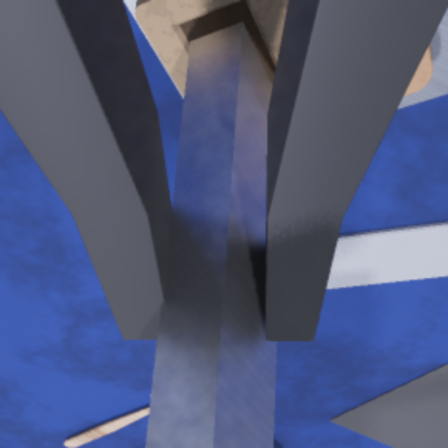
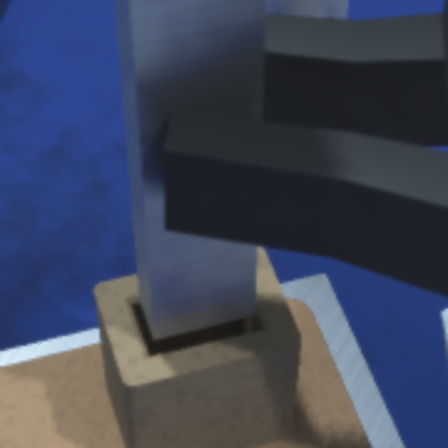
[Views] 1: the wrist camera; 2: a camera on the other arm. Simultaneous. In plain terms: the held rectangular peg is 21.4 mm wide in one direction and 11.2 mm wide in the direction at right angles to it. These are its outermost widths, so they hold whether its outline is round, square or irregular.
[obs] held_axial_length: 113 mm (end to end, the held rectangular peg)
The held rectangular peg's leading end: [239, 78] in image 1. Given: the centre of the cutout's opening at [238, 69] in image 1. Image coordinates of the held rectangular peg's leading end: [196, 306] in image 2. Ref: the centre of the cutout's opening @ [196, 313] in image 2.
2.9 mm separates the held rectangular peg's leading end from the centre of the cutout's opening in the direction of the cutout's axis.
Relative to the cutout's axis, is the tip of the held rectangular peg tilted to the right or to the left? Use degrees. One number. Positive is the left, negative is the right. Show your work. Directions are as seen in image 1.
Tip at [239, 78]
50 mm back along its center line: [225, 279]
If it were straight, that would be at [227, 279]
The difference has a component of 1.7 px to the left
At about 5.7 px/mm, that's 1.7 / 5.7 = 0.3 mm
Its back end leans asin(0.3 / 50) = 0° that way
So: 0
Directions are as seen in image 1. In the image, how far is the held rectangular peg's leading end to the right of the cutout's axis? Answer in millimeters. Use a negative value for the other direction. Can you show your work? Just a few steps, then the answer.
Tip at [239, 78], cutout at [238, 69]
Gap along the axis ≈ 2.9 mm
Pushed straight in, it lands at [240, 68]
Its miss has a component of 2.1 px to the right
Scale that way ≈ 4.9 px/mm
Offset = 2.1 / 4.9 = 0.4 mm
So: 0.4
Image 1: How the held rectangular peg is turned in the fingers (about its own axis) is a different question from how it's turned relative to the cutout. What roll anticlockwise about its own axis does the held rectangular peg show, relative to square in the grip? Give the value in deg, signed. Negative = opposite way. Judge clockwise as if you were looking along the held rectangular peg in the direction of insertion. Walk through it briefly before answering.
Across its tip, its midline runs from [215, 86] to [264, 69]
Square in the fingers, that would run from [212, 77] to [267, 79]
So it's rolled about 23° anticlockwise
So: 23
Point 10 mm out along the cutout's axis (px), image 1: [235, 104]
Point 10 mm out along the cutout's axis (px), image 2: [196, 283]
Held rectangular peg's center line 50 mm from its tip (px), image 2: [192, 128]
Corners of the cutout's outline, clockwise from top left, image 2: [130, 301], [242, 274], [263, 325], [148, 354]
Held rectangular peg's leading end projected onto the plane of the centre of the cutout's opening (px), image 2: [197, 315]
